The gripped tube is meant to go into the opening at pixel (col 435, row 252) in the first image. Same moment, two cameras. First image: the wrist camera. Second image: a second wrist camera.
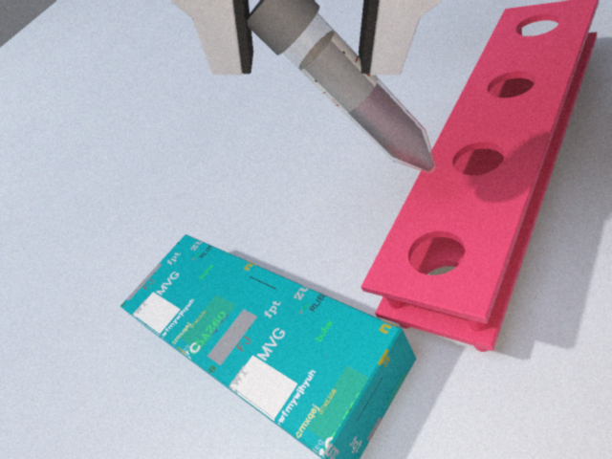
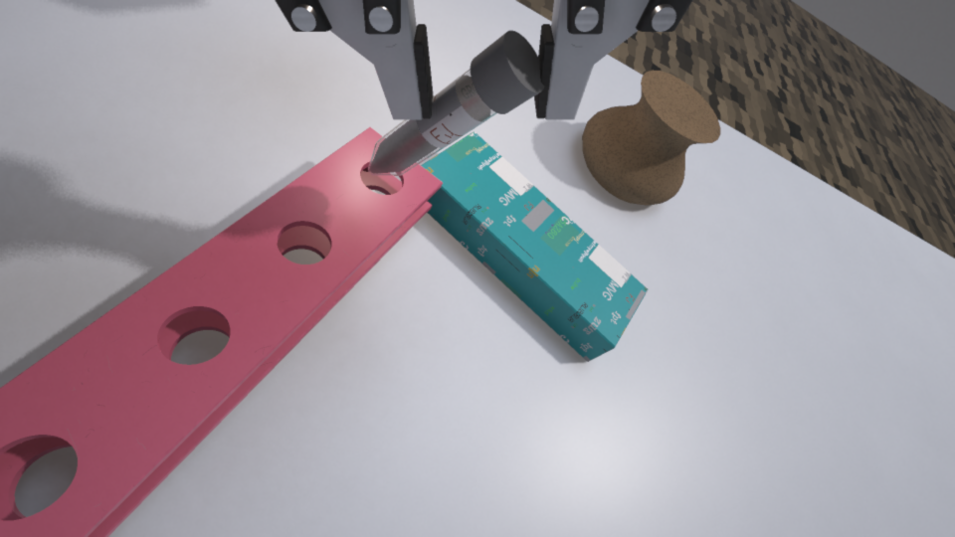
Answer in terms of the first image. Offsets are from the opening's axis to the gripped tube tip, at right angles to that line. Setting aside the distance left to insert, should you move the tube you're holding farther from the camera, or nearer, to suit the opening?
Nearer

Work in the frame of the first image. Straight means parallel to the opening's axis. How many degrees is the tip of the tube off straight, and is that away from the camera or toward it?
7.8°, toward the camera

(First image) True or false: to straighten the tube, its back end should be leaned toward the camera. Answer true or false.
true

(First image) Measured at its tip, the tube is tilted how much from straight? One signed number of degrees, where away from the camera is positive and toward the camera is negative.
-7.8°

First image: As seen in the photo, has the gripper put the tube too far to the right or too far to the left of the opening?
It has put it too far to the right.

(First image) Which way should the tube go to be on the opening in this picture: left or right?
left

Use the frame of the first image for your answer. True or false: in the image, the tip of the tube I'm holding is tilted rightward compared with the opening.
True

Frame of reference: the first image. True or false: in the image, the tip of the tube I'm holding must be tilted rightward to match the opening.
False
